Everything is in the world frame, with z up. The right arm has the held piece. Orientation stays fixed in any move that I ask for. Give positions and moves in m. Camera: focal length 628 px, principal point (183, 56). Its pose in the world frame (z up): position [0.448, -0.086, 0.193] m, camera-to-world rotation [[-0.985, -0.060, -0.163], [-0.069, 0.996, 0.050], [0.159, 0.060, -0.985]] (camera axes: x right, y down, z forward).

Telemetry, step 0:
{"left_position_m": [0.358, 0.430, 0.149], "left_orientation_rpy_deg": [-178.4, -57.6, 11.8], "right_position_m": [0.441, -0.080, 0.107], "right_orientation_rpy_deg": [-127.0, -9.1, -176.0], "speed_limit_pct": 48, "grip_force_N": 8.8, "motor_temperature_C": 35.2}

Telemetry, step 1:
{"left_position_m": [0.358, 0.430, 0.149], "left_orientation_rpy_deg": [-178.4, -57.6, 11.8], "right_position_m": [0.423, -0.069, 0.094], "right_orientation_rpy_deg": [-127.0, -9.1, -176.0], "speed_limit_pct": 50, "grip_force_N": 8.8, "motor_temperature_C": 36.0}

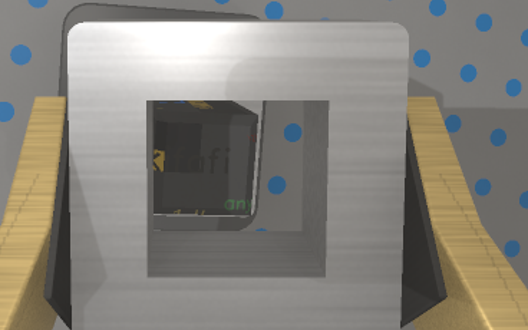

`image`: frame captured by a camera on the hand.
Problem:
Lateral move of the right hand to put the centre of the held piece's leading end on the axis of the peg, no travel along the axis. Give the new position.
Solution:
[0.423, -0.064, 0.094]
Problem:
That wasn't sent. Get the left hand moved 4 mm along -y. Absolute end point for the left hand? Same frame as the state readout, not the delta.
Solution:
[0.358, 0.426, 0.149]
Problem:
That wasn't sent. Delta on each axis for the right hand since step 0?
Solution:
[-0.018, 0.011, -0.013]
